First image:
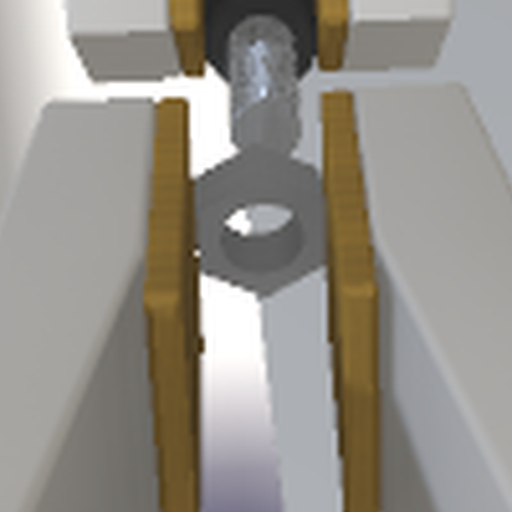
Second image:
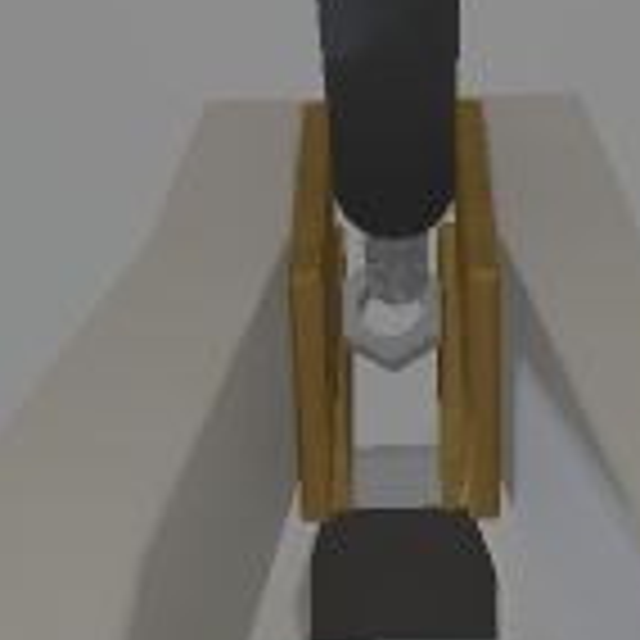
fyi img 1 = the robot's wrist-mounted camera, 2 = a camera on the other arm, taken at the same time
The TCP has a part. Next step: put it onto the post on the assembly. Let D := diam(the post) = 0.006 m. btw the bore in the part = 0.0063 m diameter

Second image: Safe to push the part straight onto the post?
No. Tilt the part's rear end 3° left and 8° to the near side, pivoting on its leading end. Move the part 1 mm right and 1 mm to the near side. Then slide it straight on.

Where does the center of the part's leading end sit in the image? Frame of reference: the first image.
[257, 200]

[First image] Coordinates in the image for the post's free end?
[265, 132]

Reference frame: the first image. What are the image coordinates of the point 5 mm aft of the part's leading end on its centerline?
[262, 238]

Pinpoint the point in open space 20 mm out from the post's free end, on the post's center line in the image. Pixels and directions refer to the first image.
[270, 252]

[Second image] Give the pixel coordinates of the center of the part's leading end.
[390, 304]

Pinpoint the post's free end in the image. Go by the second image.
[397, 278]

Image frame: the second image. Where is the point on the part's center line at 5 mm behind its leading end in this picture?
[393, 318]

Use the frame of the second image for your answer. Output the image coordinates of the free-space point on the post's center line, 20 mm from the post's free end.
[400, 361]

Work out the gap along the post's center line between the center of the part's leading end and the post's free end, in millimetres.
9

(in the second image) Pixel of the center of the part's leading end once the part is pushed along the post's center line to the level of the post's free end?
[388, 264]

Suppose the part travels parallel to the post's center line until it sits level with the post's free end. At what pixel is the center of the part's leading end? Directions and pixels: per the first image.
[255, 149]

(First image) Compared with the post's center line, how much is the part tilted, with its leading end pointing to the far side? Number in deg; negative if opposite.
-8
